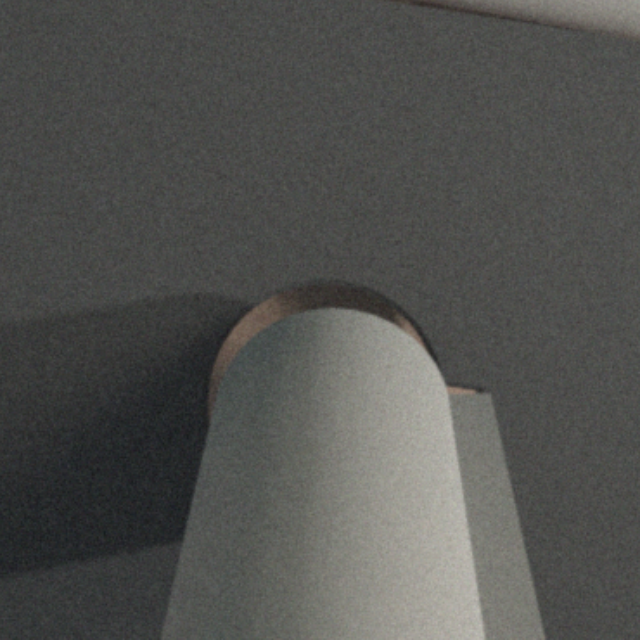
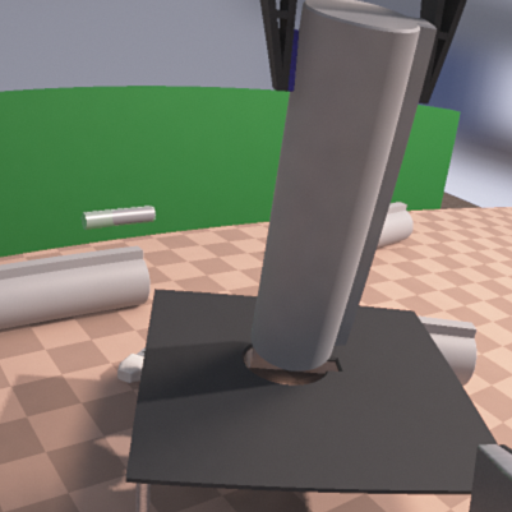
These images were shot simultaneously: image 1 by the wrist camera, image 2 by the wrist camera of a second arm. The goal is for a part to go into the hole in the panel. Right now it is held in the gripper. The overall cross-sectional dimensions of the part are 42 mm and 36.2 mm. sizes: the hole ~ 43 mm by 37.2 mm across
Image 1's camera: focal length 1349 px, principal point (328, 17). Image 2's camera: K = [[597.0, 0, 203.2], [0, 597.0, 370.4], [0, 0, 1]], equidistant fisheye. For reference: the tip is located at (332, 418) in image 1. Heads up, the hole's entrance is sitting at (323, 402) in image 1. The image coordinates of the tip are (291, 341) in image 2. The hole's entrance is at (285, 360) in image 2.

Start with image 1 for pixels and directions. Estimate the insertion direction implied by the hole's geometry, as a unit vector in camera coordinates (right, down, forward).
[-0.04, 0.10, 0.99]
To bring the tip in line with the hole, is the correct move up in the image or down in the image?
Up
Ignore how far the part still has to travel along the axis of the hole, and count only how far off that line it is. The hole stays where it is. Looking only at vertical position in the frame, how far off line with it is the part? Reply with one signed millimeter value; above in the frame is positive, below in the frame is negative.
-0.6 mm
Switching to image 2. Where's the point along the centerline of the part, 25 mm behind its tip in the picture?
(301, 298)
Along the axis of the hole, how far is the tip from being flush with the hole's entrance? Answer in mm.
10.1 mm
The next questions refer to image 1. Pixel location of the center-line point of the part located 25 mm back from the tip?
(329, 503)
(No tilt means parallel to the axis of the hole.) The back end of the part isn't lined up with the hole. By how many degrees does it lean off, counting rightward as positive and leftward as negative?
-3°
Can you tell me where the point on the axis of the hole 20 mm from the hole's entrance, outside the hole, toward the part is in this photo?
(328, 427)
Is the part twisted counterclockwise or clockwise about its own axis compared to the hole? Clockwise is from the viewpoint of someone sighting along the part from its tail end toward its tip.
Counterclockwise
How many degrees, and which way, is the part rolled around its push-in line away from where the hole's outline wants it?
9° counterclockwise.
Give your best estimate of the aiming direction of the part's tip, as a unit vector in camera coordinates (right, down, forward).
[0.02, -0.17, 0.99]
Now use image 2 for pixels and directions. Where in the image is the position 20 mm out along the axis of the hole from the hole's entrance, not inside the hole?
(292, 320)
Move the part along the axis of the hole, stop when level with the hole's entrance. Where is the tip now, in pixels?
(288, 361)
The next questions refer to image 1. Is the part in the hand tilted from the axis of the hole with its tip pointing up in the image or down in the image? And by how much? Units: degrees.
15 deg up
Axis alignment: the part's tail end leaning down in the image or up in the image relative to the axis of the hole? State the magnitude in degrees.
15 deg down
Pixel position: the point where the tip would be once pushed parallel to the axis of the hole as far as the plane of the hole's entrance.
(330, 406)
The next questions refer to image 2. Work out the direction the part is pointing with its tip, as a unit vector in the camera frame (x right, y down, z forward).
[-0.06, 0.67, 0.74]
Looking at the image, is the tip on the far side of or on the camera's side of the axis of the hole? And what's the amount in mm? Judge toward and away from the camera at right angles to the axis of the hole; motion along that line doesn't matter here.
0.2 mm to the camera's side
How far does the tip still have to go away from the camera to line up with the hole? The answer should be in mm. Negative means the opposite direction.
+0.2
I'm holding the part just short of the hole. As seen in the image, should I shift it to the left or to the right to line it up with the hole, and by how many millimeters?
To the left, 1.2 mm
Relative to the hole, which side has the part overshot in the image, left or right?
Right
